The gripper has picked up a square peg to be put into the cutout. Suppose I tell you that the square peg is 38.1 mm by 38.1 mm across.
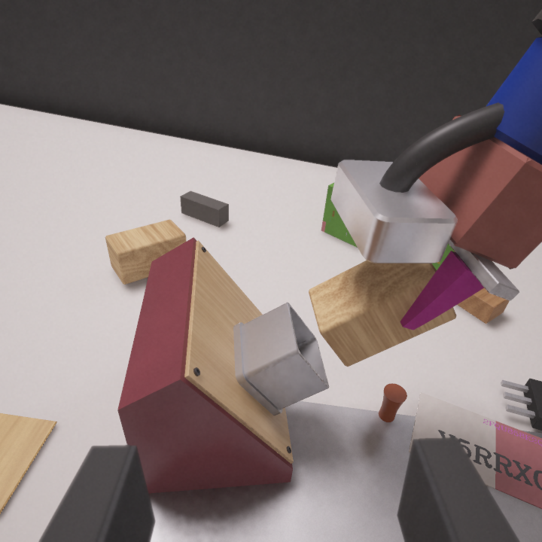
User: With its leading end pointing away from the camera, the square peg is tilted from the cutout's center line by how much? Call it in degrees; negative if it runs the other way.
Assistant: 0

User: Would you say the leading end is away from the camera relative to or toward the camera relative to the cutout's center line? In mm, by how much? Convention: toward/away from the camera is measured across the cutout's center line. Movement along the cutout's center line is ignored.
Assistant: Unclear from this view: somewhere between 6.0 mm toward and 6.0 mm away. I'd look again from closer, or from another side.

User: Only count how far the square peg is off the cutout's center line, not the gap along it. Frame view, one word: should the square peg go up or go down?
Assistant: down

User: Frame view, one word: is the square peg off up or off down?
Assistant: up

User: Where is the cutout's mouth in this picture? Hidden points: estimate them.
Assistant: (308, 344)

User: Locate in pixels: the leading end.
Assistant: (326, 328)

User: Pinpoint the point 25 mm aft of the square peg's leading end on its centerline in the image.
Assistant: (364, 310)

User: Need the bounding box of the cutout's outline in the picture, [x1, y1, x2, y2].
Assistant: [289, 304, 328, 385]

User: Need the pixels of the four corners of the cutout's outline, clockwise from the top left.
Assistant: (289, 304), (316, 338), (328, 385), (298, 350)

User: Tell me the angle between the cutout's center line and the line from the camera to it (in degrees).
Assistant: 76

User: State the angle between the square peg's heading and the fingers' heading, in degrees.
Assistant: 34

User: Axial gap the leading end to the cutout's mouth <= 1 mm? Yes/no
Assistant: No

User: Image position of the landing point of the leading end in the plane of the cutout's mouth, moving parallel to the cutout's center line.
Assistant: (304, 338)

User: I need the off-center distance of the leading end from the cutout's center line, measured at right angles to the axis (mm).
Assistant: 5.2
